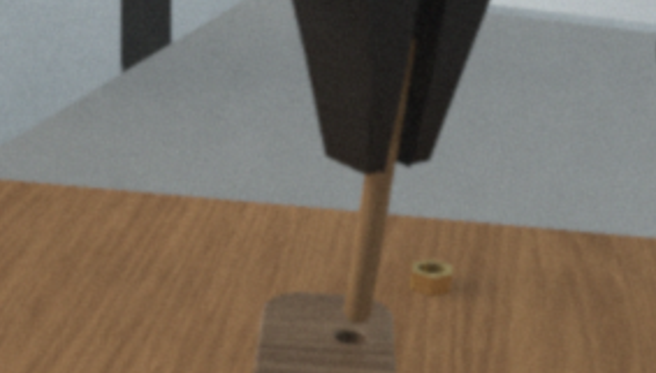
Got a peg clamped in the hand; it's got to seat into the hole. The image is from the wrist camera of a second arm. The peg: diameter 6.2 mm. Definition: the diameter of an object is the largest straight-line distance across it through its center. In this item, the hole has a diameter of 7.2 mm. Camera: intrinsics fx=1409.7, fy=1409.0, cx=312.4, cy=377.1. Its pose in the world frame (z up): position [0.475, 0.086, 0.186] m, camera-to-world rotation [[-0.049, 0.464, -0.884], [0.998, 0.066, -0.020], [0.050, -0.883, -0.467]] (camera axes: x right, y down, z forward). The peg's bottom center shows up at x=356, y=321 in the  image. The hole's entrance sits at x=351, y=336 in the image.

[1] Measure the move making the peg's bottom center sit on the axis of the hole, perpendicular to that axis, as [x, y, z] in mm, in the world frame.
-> [0.8, -0.9, 0.0]
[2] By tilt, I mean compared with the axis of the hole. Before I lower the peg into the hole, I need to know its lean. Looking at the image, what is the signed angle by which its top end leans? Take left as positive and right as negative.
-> -4°
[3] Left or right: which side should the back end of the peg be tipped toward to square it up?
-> Left
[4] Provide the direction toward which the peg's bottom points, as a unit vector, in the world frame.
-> [-0.03, -0.08, -1.00]
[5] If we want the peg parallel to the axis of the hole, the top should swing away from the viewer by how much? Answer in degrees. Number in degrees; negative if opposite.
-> +2
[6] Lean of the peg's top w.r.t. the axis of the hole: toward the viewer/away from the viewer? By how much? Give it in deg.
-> toward, 2°
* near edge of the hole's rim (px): x=350, y=343
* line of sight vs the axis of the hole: 64°
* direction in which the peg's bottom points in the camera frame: [-0.12, 0.86, 0.50]
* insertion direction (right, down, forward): [-0.05, 0.88, 0.47]
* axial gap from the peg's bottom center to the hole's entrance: 3.3 mm
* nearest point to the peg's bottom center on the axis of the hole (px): x=351, y=322
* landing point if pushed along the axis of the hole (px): x=355, y=334
